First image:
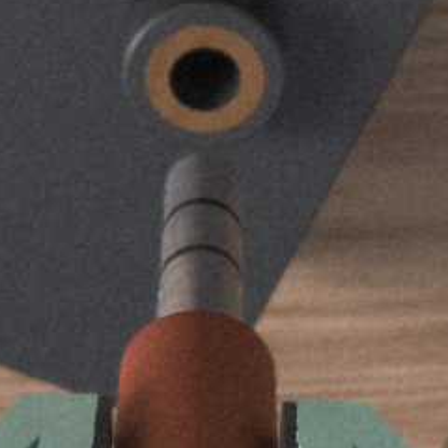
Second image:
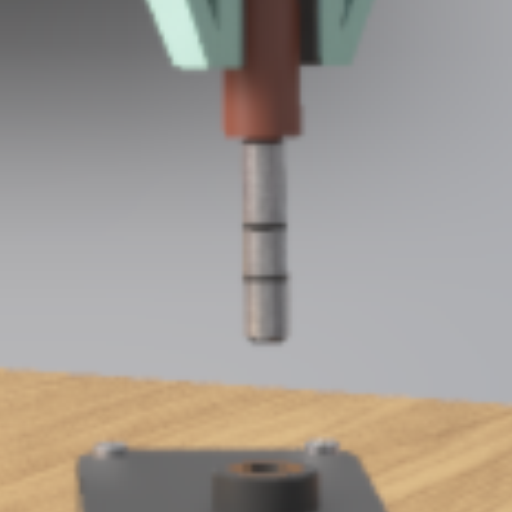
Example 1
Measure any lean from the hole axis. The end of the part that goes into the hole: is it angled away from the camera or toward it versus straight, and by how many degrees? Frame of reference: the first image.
Away from the camera, 2.6°
